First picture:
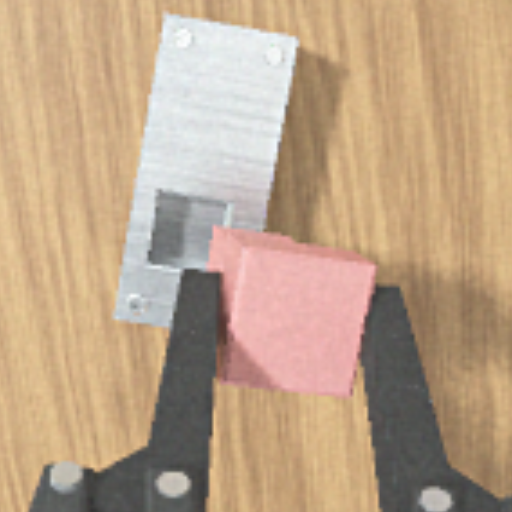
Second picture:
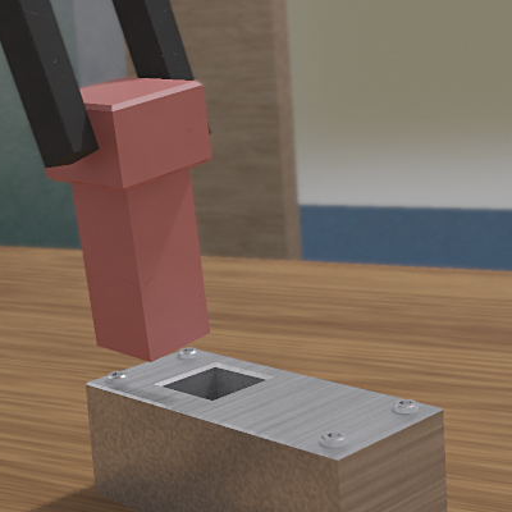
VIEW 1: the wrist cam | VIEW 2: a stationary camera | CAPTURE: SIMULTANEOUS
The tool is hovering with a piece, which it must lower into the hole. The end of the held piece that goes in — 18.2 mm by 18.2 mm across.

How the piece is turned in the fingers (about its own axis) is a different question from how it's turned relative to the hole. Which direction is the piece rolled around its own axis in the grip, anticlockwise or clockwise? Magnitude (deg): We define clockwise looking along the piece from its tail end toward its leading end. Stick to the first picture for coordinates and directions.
Clockwise, 4°
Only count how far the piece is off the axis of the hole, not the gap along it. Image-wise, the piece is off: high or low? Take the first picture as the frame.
Low
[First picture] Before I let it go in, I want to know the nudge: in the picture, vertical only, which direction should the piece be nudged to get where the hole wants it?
Up
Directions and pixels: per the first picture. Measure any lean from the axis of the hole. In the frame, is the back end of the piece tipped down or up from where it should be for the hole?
up
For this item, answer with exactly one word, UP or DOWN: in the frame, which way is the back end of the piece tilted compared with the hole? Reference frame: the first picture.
UP
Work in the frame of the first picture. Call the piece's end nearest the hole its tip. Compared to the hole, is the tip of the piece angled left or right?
Left.
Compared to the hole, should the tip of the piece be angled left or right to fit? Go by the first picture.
Right.
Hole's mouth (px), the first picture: (188, 234)
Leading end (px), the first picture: (245, 268)
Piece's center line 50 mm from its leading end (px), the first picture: (291, 316)
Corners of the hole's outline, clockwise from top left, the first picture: (158, 192), (231, 205), (217, 276), (146, 264)
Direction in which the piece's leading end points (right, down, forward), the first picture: [-0.14, -0.20, 0.97]
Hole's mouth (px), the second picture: (214, 380)
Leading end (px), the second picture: (153, 339)
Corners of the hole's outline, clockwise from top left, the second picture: (158, 383), (215, 363), (269, 377), (212, 399)
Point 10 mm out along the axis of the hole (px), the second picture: (211, 339)
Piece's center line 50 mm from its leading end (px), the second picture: (122, 123)
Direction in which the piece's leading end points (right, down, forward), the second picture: [0.12, 0.96, 0.26]
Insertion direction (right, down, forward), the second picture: [0.07, 0.99, 0.15]
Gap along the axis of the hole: 13.0 mm
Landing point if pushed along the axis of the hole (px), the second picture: (158, 394)
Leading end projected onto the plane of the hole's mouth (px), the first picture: (242, 257)
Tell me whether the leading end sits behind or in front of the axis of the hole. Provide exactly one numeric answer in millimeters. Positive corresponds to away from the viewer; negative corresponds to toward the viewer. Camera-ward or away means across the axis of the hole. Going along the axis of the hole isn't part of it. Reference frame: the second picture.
-6.9
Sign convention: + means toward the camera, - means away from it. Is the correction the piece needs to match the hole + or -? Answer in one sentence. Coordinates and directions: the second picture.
The correction is -.
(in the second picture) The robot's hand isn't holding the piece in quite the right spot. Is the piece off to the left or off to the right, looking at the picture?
It's off to the left.
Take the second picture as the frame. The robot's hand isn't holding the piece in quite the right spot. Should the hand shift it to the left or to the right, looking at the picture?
It should shift it to the right.
